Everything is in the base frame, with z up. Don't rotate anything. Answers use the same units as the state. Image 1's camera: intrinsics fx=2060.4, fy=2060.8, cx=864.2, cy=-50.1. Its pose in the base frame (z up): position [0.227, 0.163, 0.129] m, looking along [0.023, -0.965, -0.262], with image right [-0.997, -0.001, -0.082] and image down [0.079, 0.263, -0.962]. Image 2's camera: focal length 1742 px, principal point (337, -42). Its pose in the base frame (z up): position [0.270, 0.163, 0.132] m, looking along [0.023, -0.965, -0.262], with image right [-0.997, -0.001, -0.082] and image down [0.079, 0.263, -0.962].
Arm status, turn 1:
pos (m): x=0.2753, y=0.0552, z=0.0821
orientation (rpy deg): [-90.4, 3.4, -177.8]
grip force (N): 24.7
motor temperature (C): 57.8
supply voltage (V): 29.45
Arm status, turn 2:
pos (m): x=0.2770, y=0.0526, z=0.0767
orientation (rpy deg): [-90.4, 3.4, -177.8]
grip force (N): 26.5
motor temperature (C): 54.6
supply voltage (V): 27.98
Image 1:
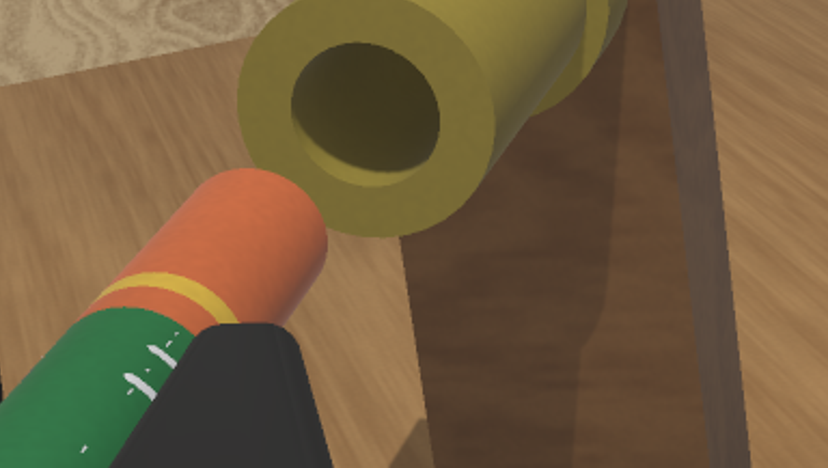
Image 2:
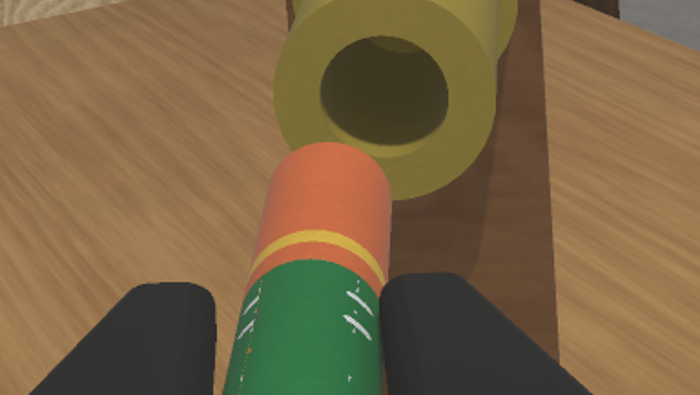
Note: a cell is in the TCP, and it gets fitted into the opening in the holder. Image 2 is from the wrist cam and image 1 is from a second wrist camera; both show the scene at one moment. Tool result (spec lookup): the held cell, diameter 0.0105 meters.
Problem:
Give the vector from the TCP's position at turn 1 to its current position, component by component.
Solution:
x=0.0017, y=-0.0026, z=-0.0054

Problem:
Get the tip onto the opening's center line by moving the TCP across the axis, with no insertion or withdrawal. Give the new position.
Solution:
x=0.2732, y=0.0530, z=0.0805
